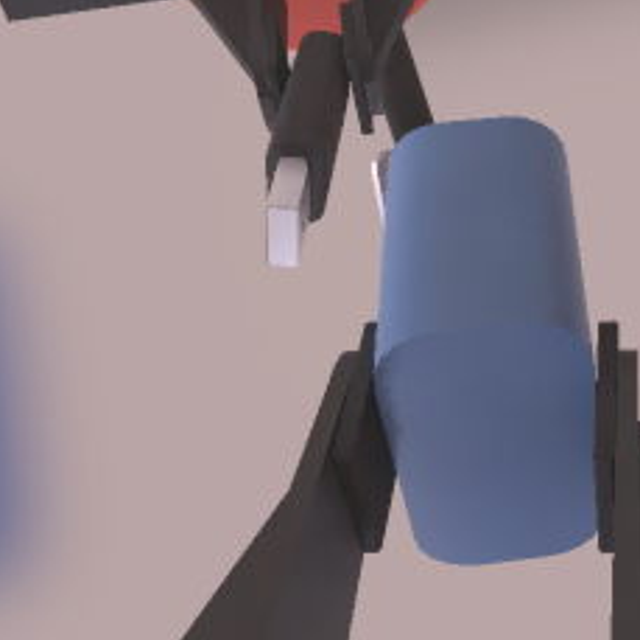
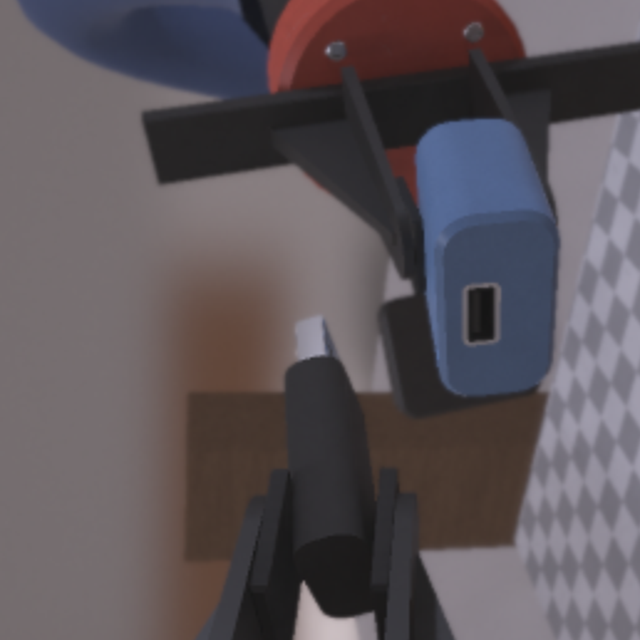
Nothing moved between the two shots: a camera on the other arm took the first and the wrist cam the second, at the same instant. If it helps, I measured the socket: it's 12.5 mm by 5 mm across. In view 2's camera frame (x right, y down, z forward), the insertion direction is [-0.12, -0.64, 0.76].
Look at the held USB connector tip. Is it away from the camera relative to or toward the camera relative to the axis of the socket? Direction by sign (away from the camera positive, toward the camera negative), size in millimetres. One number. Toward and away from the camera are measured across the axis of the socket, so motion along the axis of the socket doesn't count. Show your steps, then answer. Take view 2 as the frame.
Tip at (320, 345), socket at (481, 314)
Gap along the axis ≈ 15.6 mm
Pushed straight in, it lands at (318, 286)
Its miss has a component of 50.5 px toward the camera
Scale that way ≈ 4.43 px/mm
Offset = 50.5 / 4.43 = 11.4 mm
=> -11.4
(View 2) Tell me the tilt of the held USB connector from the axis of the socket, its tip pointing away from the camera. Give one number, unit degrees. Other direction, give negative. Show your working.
Tip at (320, 345)
30 mm back along its center line: (333, 485)
If it were straight, that would be at (324, 491)
The difference has a component of 4.1 px toward the camera
At about 4.93 px/mm, that's 4.1 / 4.93 = 0.8 mm
Its rear end leans asin(0.8 / 30) = 2° that way, so its tip points away from the camera
=> +2
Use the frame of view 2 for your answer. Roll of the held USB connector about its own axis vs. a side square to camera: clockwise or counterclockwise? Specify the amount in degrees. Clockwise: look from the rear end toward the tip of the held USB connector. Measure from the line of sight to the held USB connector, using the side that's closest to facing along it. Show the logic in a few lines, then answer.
Across its tip, its midline runs from (306, 349) to (333, 341)
Square to the camera, that would run from (305, 347) to (334, 344)
So it's rolled about 14° counterclockwise
=> Counterclockwise, 14°
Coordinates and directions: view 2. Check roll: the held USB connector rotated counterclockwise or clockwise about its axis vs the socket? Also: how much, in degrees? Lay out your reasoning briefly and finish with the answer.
Across its tip, its midline runs from (306, 349) to (333, 341)
Matched to the socket, that would run from (305, 347) to (334, 343)
So it's rolled about 11° counterclockwise
=> Counterclockwise, 11°
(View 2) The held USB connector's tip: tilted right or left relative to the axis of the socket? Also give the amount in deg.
Left, 3°
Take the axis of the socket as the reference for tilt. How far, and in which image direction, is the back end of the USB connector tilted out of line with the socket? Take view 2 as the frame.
3° to the right
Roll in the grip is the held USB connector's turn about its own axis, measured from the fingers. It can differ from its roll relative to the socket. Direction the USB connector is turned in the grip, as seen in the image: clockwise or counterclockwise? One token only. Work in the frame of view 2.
counterclockwise
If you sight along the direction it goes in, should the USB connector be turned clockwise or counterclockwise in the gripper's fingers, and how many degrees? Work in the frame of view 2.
Clockwise, 12 degrees
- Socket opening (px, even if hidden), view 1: (466, 244)
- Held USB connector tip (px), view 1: (282, 237)
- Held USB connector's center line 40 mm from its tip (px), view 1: (321, 85)
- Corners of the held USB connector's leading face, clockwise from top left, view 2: (294, 321), (321, 313), (344, 368), (318, 376)
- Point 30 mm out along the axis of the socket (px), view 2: (510, 435)
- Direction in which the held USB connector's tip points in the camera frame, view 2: [-0.17, -0.61, 0.78]
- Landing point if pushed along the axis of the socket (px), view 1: (268, 317)
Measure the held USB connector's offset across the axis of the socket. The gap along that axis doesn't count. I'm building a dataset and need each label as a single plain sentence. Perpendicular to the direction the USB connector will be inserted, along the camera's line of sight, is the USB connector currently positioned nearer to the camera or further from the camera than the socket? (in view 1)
It is positioned further from the camera.
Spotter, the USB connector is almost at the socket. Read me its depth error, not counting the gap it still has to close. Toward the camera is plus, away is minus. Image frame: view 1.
-16.1 mm
